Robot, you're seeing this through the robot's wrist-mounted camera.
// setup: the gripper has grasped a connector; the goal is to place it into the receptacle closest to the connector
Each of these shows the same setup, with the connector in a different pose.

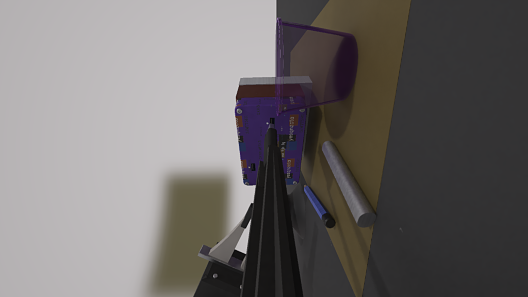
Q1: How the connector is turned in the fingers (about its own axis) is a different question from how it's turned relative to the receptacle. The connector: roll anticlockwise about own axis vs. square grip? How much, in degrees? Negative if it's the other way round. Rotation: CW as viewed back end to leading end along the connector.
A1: 5
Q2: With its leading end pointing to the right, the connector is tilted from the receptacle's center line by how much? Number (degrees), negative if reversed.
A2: 2
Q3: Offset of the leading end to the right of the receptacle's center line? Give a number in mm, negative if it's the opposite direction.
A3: -2.4
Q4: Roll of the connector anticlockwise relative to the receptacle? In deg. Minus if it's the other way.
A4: -19

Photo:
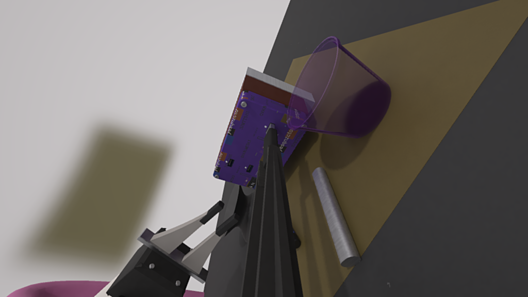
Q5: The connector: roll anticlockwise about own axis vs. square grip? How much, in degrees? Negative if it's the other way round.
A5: 0
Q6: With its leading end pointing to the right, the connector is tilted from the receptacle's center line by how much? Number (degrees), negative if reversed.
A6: 0
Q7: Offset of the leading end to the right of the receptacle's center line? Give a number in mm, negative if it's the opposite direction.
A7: 0.0
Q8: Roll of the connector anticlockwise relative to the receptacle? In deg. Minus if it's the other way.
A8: 0
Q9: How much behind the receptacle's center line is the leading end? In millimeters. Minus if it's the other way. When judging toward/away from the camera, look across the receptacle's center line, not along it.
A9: 0.0

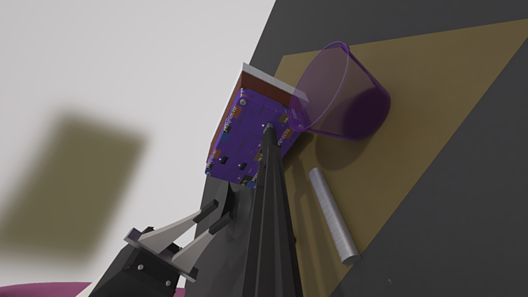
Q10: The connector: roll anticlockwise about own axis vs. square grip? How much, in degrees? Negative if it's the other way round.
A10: -5
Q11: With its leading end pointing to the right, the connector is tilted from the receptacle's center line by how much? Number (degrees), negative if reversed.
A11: 0
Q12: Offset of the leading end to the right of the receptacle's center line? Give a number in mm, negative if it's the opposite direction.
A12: 0.1
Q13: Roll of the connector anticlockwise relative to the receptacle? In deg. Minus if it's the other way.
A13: 0
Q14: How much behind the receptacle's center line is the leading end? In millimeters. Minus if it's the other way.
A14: 0.0

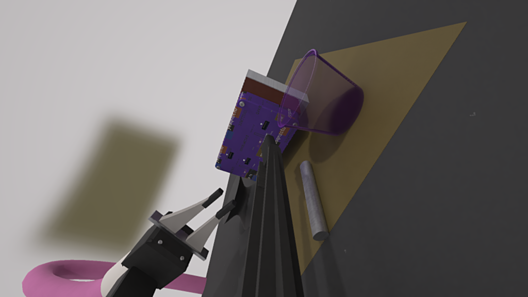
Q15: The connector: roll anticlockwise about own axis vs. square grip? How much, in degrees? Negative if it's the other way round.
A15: 0
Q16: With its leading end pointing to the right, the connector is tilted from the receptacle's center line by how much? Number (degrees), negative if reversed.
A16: -6
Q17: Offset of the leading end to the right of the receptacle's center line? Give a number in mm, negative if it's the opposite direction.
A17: 2.5
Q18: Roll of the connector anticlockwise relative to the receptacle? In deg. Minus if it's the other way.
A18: 0
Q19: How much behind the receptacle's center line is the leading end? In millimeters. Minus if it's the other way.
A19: -0.7

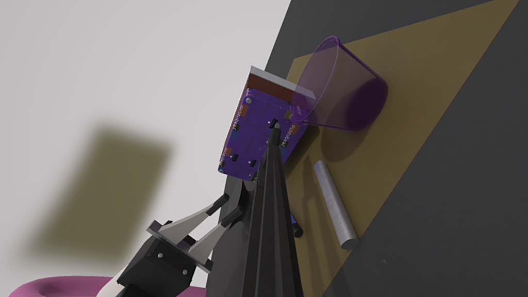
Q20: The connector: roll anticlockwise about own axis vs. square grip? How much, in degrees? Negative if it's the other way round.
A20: 8
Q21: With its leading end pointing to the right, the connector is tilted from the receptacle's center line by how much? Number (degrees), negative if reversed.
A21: 8
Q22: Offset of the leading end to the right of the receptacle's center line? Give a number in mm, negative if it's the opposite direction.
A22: 3.0
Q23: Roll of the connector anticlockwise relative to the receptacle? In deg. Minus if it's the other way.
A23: 8
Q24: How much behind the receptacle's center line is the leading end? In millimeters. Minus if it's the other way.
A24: -2.3

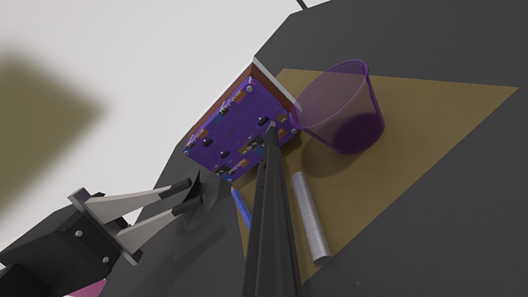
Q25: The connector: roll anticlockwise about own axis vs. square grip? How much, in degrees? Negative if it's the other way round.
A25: 0
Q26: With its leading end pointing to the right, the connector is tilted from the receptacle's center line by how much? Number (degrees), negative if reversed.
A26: 3
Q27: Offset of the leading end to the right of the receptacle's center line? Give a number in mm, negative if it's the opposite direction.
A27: 7.9
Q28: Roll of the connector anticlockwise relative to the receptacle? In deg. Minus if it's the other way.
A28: 23
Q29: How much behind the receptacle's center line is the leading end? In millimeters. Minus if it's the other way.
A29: 2.4
